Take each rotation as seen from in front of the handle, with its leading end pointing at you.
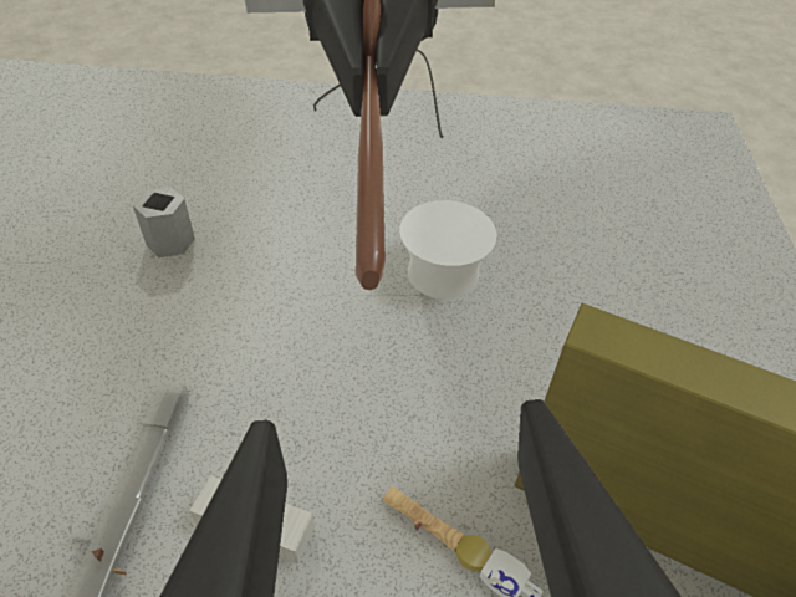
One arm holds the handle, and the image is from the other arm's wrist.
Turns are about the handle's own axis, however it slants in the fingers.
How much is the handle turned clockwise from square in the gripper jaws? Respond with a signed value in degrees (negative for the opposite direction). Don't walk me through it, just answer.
9.0
